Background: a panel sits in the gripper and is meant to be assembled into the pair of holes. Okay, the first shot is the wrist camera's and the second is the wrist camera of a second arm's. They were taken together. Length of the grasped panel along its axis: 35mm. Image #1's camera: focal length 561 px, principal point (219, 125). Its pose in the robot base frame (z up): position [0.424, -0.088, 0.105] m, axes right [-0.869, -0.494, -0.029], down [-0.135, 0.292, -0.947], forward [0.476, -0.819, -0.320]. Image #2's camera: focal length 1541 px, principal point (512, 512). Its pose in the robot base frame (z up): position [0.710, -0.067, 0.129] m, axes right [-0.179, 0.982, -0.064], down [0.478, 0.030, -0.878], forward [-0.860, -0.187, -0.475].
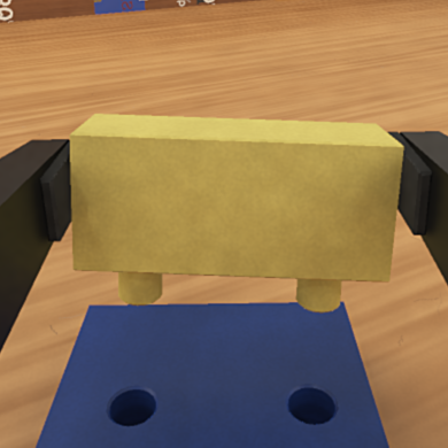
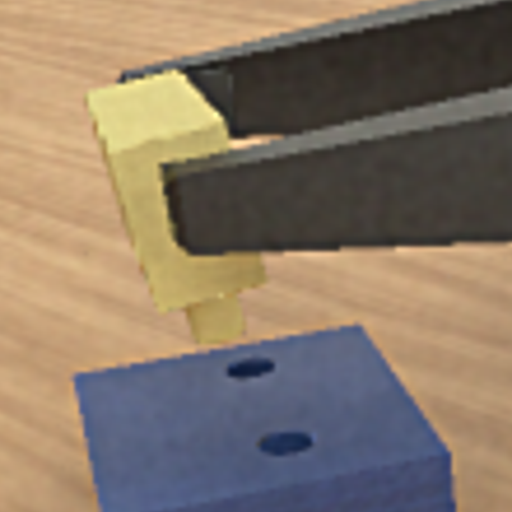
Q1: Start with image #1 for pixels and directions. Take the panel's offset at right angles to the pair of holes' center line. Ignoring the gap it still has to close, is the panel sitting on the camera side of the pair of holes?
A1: No
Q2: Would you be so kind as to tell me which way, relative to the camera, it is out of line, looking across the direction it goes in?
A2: Away from the camera
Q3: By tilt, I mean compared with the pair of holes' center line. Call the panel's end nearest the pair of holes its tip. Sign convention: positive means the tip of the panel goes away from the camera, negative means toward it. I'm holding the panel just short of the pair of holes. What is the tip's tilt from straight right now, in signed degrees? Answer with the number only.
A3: -6.4
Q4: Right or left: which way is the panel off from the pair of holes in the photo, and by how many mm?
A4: Right, 2.1 mm
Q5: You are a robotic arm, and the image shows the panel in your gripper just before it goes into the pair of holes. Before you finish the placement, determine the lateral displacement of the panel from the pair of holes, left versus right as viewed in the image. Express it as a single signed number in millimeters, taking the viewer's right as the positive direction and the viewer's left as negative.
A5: +2.1 mm
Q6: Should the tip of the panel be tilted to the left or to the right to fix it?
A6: The tip should be tilted to the right.
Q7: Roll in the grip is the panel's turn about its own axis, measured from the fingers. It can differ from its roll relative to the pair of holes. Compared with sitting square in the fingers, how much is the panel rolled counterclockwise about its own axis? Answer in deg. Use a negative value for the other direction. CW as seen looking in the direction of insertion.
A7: +0.2
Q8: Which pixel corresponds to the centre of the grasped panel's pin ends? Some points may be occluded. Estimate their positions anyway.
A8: (228, 299)
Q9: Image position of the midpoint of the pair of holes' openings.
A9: (221, 404)
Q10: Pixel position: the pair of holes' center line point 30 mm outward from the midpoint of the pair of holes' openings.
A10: (217, 274)
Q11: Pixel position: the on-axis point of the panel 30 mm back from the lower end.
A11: (234, 155)
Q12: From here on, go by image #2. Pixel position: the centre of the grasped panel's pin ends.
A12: (206, 307)
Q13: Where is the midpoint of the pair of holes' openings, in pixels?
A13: (267, 402)
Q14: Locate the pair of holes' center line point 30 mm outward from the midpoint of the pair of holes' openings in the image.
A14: (242, 243)
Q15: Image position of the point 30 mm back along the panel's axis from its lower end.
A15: (156, 138)
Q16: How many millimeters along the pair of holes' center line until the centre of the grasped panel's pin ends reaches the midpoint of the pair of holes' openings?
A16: 19.1 mm
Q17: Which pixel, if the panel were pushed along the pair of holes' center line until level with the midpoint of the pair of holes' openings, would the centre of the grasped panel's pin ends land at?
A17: (223, 406)
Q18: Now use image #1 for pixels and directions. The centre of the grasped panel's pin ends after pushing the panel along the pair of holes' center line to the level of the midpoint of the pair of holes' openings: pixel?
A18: (231, 375)
